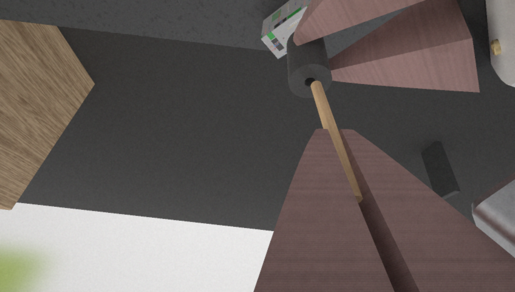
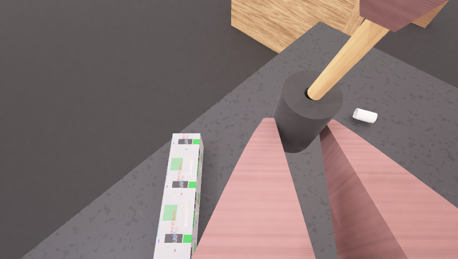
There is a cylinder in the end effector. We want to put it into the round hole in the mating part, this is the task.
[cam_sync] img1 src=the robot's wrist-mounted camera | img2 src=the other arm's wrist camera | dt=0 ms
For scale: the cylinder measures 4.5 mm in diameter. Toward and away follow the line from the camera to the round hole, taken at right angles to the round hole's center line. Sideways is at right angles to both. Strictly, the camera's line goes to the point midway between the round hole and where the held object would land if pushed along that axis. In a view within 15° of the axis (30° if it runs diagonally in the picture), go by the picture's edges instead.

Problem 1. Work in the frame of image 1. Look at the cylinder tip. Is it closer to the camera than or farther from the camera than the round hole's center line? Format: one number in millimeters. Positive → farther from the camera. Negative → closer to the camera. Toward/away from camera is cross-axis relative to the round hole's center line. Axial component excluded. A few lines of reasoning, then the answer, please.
Image 1: tip at (316, 85), round hole at (310, 82)
Image 2: tip at (314, 93), round hole at (312, 93)
Let g be the gap along the axis, d the offset away from image 1's camera, and s the offset to the right in image 1
s ≈ 2.3 mm
In image 1 it looks 1.8 mm out along the axis: 0.65 g + 0.76 d - 0.01 s = 1.8
In image 2 it looks 0.6 mm across the axis (right is positive): -0.99 d + 0.16 s = 0.6
Solving: g = 3.1 mm, d = -0.2 mm
Answer: -0.2
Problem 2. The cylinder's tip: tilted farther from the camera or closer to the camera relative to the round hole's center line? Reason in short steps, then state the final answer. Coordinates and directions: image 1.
If it were straight, the cylinder would be seen about 42° from end-on
It's seen about 35° from end-on
Its back end leans 42 - 35 = 7° closer to the camera, so its tip points farther from the camera
Answer: farther
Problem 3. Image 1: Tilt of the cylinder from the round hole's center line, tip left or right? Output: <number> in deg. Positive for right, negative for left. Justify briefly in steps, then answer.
Tip at (316, 85)
30 mm back along its center line: (332, 134)
If it were straight, that would be at (324, 141)
The difference has a component of 8.2 px right
At about 3.0 px/mm, that's 8.2 / 3.0 = 2.7 mm
Its back end leans asin(2.7 / 30) = 5° that way, so its tip points left
Answer: -5
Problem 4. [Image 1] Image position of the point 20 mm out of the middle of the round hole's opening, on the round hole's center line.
(314, 116)
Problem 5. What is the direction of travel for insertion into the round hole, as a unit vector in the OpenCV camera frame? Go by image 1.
[0.04, -0.81, 0.58]
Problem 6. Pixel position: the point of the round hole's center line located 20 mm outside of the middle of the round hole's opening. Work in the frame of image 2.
(342, 41)
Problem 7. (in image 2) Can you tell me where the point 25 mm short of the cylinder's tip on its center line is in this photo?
(374, 27)
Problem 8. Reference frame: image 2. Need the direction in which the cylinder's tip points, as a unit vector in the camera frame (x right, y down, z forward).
[-0.06, 0.33, 0.94]
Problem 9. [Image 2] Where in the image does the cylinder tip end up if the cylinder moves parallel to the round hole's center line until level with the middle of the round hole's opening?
(311, 99)
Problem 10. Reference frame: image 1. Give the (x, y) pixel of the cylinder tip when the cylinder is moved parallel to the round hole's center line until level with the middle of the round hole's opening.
(315, 80)
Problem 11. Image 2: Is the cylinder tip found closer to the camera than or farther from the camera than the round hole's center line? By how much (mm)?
closer, 2.2 mm
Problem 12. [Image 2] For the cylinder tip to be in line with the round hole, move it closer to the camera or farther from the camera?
farther
